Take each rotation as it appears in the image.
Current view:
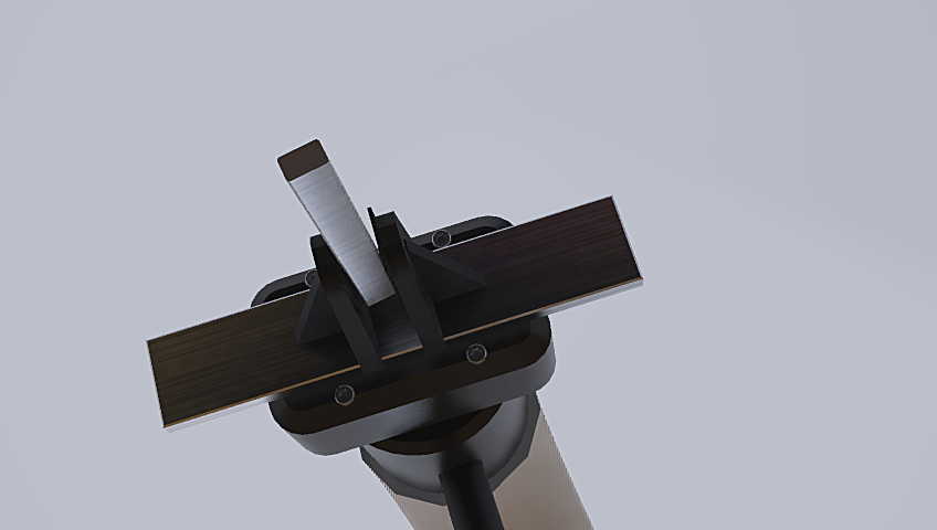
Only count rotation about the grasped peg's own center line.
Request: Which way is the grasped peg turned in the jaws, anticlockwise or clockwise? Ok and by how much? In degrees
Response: Anticlockwise, 9.6 deg
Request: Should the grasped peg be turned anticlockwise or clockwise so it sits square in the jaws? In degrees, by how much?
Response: Clockwise, 9.6 deg
